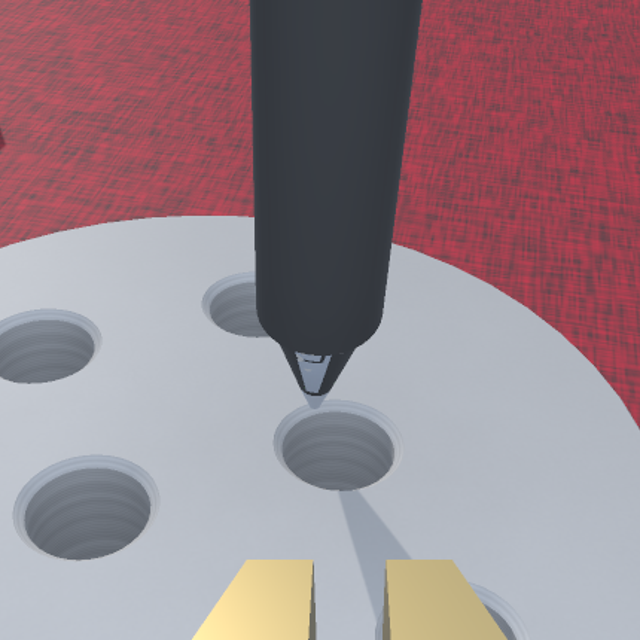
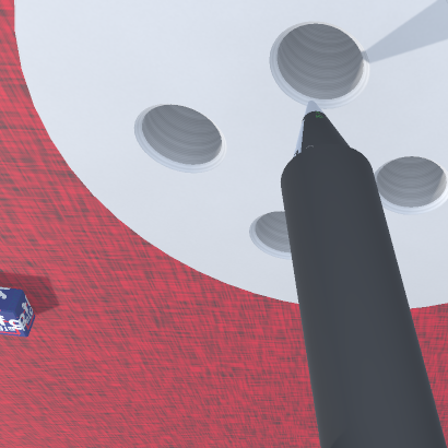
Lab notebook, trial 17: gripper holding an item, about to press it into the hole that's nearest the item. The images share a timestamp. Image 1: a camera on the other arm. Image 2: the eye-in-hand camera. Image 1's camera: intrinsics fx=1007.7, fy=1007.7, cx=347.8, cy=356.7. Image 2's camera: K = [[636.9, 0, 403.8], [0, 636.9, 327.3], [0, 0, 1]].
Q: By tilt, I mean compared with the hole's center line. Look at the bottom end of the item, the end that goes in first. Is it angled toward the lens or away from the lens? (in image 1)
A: away

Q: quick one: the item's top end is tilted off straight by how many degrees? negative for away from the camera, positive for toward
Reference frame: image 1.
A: +12.2°

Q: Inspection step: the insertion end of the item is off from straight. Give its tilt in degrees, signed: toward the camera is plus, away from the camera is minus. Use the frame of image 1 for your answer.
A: -12.2°

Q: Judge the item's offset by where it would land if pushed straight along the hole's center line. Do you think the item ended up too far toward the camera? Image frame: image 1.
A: No

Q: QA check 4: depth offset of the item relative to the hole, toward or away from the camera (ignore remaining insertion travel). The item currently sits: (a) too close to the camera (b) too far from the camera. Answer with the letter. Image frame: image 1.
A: b

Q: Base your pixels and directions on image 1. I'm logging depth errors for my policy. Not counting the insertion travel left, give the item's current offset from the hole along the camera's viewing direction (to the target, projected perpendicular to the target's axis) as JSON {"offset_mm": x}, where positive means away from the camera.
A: {"offset_mm": 2.4}

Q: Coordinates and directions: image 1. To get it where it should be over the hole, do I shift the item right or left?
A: right

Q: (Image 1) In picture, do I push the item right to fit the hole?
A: Yes
